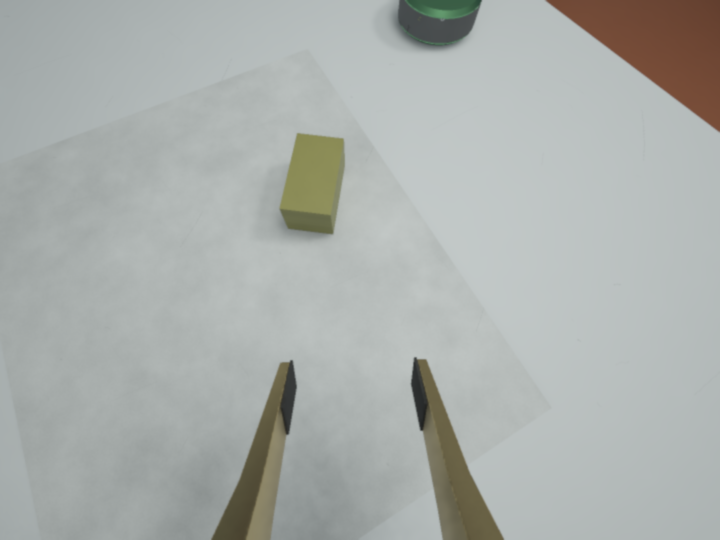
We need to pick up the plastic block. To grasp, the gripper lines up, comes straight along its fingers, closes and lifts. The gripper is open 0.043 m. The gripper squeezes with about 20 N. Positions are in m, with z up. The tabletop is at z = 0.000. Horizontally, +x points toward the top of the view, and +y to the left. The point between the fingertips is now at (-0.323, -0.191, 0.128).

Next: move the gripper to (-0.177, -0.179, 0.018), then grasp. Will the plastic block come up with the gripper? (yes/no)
no
